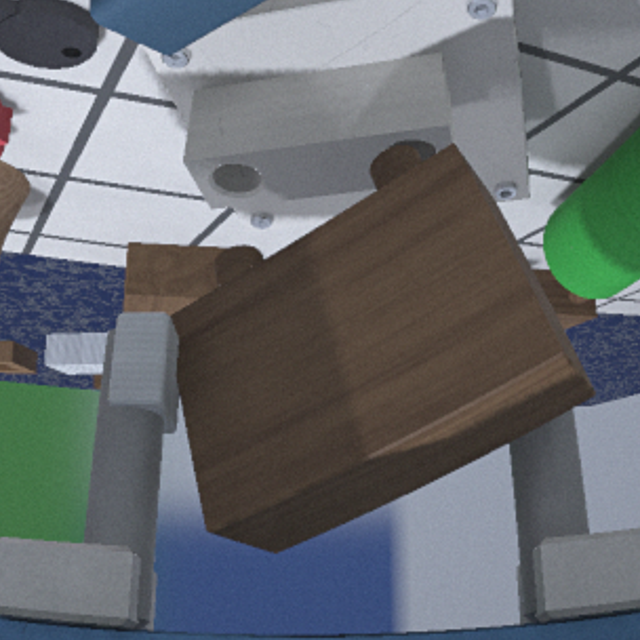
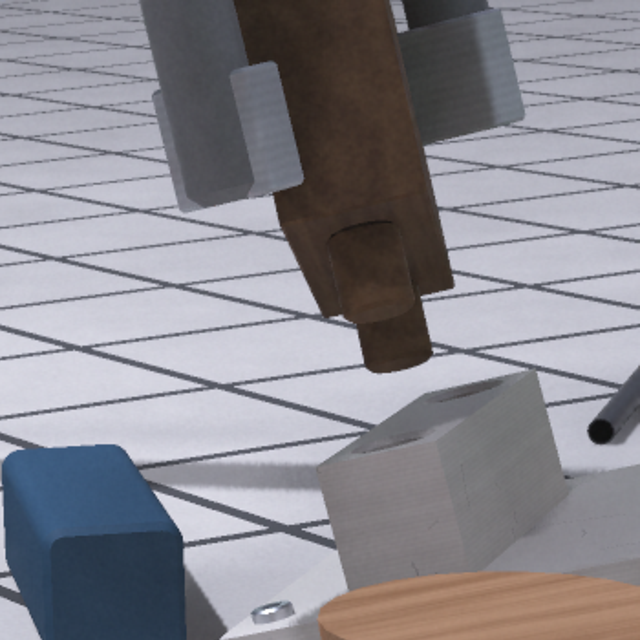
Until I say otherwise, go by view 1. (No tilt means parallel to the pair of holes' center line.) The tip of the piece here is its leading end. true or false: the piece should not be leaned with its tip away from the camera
true
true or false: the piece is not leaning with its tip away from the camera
false
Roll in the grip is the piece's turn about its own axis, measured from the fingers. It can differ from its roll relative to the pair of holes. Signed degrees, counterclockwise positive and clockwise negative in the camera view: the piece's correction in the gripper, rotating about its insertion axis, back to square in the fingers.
-29°
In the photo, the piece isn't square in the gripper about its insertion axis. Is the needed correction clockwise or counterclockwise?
Clockwise
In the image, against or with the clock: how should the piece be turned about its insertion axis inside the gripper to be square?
with the clock
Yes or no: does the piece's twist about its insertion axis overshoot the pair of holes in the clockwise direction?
No
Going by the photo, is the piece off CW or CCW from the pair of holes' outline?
It's off 17° CCW.
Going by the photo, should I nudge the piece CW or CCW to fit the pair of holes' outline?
Nudge it 17° CW.
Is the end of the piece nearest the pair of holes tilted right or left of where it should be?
left
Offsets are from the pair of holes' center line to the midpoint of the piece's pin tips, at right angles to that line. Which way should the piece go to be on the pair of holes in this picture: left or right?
right
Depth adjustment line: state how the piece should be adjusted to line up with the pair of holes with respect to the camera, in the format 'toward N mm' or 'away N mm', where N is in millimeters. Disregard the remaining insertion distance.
away 1.9 mm
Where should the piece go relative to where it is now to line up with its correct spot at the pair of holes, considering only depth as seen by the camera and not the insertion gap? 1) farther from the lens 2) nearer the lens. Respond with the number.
1
